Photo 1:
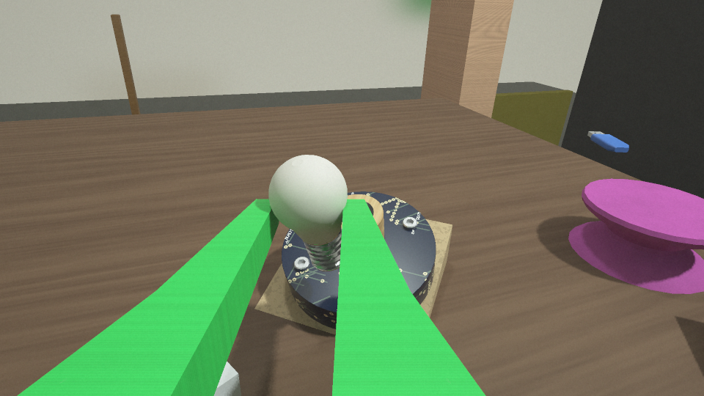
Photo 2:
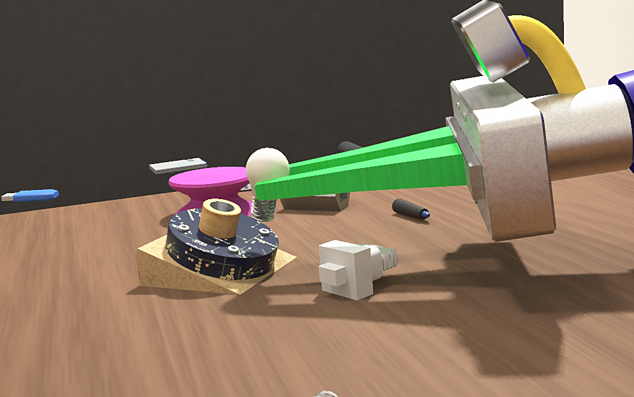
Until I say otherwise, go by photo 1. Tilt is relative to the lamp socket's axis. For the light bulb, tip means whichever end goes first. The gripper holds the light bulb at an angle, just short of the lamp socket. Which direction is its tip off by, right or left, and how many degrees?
Right, 6.0 degrees
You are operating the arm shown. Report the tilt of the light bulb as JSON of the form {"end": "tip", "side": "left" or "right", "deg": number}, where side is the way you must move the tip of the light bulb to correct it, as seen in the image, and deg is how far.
{"end": "tip", "side": "left", "deg": 6.0}
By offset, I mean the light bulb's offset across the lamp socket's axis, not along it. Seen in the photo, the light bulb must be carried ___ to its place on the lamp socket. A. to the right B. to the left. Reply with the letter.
A
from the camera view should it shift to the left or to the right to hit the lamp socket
to the right
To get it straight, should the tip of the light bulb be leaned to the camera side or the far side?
Lean it 5.9° to the far side.
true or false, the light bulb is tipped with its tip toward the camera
true
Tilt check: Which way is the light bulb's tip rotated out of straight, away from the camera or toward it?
The tip is rotated 5.9° toward the camera.
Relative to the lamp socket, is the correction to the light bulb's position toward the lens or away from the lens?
Away from the lens
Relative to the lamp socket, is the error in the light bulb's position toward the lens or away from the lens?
Toward the lens
